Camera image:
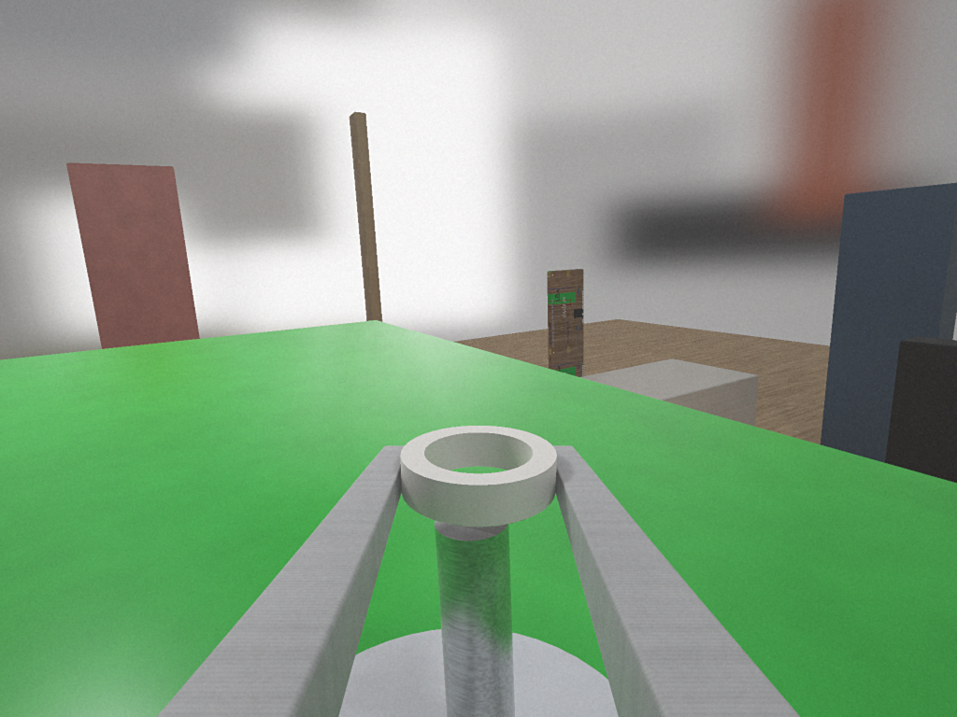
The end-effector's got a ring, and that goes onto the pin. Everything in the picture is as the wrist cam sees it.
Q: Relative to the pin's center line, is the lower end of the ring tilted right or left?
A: left
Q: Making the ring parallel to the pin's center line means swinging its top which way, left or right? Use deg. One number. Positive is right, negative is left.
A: -2.4
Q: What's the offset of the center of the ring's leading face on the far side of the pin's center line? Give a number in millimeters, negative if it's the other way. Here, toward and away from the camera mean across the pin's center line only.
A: +0.2
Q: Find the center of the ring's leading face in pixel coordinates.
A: (478, 488)
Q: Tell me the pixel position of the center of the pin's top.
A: (471, 520)
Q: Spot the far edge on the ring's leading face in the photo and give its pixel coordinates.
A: (476, 458)
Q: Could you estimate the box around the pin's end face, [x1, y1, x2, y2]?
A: [434, 502, 508, 540]
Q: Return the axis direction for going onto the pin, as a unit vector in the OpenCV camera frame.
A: [0.04, 0.98, 0.20]
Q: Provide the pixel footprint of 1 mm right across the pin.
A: 4.6
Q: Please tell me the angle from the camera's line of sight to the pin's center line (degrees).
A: 61.0°
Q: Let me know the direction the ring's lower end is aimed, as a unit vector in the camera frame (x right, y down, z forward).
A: [0.00, 0.98, 0.20]
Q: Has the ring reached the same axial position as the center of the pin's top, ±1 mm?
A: no
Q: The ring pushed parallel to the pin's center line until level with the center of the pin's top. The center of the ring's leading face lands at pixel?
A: (480, 519)
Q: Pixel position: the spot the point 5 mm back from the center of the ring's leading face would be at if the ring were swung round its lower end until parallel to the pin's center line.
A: (477, 466)
